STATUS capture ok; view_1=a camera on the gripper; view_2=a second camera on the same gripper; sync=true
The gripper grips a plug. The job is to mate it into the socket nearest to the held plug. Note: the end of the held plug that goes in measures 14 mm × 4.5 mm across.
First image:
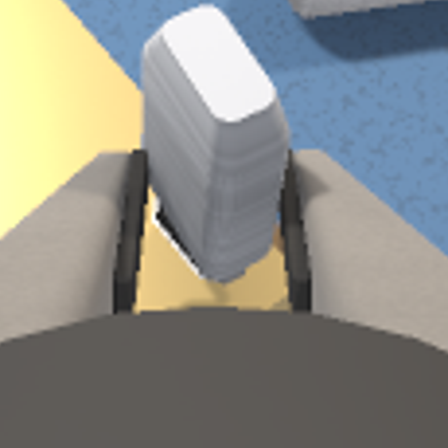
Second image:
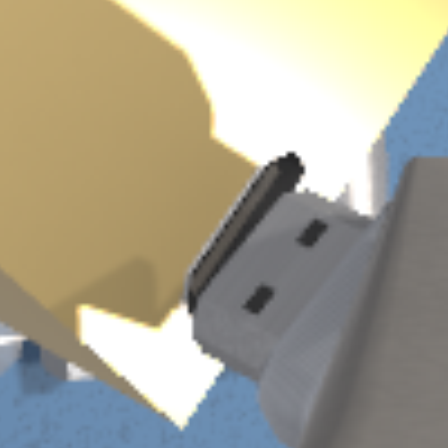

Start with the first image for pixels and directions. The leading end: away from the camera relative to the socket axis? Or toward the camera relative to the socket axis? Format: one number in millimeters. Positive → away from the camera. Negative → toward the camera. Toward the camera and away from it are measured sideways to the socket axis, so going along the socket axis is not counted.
-1

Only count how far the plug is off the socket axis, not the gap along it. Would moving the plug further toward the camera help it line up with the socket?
No

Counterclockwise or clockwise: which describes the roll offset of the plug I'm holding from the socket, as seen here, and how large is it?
Clockwise, 8.3°.

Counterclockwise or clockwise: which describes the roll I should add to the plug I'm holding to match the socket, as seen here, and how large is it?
Counterclockwise, 8.3°.

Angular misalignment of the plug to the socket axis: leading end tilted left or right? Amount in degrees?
Left, 0.4°

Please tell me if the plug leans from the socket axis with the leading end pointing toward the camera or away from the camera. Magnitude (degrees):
Toward, 0.4°

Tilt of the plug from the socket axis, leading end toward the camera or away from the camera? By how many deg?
Toward, 0.4°

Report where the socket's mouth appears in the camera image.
[193, 237]

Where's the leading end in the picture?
[202, 240]

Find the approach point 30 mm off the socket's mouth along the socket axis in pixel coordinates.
[200, 113]

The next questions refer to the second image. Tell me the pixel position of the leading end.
[248, 261]

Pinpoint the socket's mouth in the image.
[242, 232]

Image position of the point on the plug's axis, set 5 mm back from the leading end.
[302, 288]

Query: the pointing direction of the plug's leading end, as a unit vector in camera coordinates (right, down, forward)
[-0.79, -0.41, 0.46]

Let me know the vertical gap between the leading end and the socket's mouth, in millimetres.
2 mm

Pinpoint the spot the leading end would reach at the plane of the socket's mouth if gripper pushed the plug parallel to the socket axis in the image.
[229, 251]

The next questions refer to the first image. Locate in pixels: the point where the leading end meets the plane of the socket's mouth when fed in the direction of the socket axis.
[201, 246]
